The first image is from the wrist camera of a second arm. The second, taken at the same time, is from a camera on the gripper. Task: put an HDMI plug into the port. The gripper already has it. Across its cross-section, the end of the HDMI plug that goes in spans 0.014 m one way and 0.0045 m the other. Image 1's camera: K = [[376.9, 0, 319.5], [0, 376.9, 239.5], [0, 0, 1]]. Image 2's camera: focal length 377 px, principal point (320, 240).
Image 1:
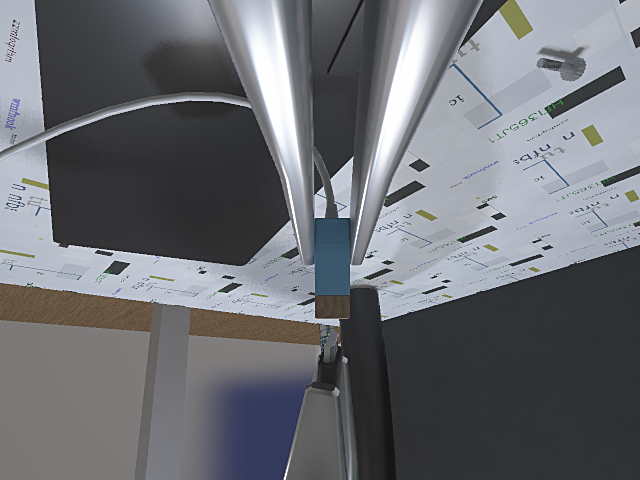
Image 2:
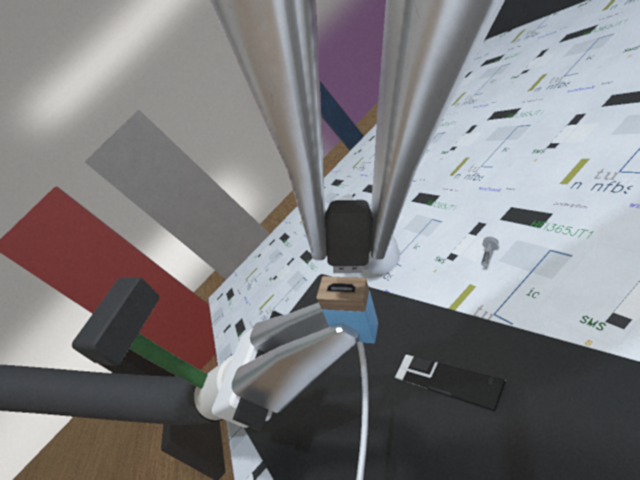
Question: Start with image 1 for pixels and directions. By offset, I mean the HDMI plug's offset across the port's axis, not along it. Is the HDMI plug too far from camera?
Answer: Yes
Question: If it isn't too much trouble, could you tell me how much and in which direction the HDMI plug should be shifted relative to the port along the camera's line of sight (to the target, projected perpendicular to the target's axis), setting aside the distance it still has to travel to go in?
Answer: 6.2 mm toward the camera
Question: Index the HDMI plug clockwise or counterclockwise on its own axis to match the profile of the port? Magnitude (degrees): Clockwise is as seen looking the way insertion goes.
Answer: 12 degrees clockwise
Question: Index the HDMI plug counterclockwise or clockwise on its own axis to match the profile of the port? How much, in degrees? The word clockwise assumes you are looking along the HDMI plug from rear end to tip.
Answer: 12 degrees clockwise
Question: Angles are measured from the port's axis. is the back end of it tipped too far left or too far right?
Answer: left
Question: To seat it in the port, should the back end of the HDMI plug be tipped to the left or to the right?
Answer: right
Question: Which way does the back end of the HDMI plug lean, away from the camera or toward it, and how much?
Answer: Away from the camera, 13 degrees.
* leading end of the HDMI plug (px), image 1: (332, 338)
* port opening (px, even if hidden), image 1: (331, 311)
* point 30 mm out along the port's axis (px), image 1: (331, 376)
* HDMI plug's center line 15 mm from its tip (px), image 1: (330, 365)
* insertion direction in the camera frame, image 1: [0.00, -1.00, -0.06]
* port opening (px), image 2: (341, 287)
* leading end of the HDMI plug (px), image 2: (347, 269)
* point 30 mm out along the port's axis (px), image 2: (327, 248)
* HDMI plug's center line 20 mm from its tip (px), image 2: (348, 244)
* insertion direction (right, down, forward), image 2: [0.25, 0.69, 0.68]
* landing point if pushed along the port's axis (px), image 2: (353, 287)
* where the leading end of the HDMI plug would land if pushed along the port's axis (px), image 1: (332, 308)
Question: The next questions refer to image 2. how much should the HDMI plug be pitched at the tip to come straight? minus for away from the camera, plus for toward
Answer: +8°
